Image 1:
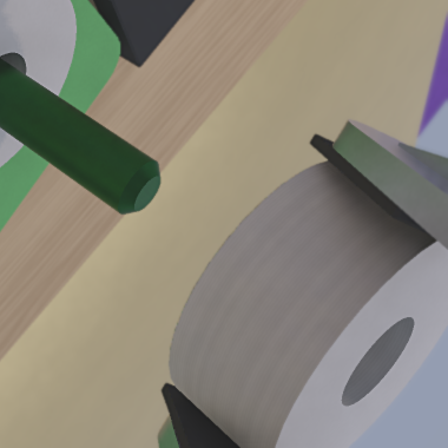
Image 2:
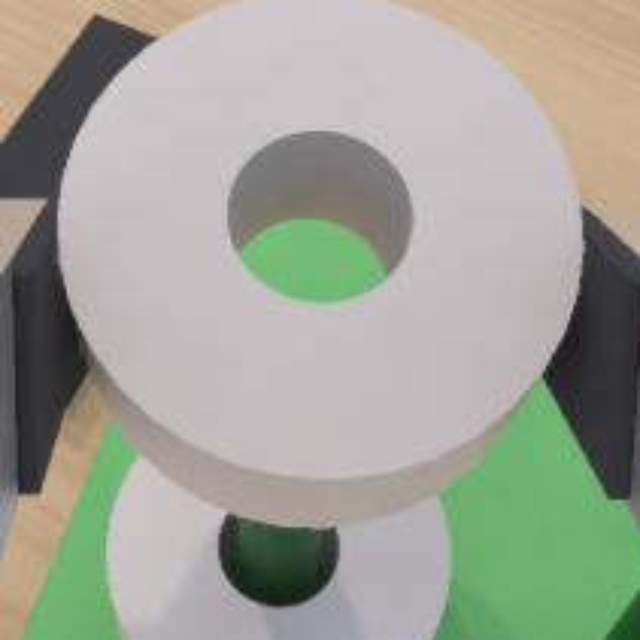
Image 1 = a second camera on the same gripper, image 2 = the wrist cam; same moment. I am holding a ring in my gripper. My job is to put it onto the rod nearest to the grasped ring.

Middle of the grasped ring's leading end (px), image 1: (269, 279)
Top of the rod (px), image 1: (147, 193)
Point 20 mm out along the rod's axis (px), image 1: (243, 259)
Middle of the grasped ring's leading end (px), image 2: (308, 294)
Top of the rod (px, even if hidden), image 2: (288, 428)
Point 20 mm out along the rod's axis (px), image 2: (294, 347)
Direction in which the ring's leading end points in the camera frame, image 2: [-0.01, 0.46, 0.89]
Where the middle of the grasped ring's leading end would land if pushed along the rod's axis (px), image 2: (299, 398)
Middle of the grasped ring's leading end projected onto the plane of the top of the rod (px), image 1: (153, 199)

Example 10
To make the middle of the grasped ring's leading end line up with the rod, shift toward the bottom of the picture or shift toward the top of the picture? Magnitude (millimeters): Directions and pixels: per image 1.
0.2 mm up

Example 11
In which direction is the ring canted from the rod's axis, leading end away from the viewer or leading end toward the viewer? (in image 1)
Away

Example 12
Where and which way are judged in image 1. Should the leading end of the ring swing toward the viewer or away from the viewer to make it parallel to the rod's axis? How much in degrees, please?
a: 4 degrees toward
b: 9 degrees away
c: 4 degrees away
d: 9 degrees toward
d

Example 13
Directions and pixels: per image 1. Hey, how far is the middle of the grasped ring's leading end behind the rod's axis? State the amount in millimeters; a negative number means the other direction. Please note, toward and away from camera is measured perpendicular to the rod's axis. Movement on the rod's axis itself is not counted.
4.0

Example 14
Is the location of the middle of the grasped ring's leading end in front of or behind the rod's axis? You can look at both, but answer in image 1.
Behind

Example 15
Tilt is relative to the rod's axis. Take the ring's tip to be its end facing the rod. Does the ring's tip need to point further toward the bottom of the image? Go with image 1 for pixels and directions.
Yes

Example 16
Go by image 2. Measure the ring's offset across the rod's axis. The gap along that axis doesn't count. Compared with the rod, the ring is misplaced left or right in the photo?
Right

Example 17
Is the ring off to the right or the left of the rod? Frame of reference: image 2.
It's off to the right.
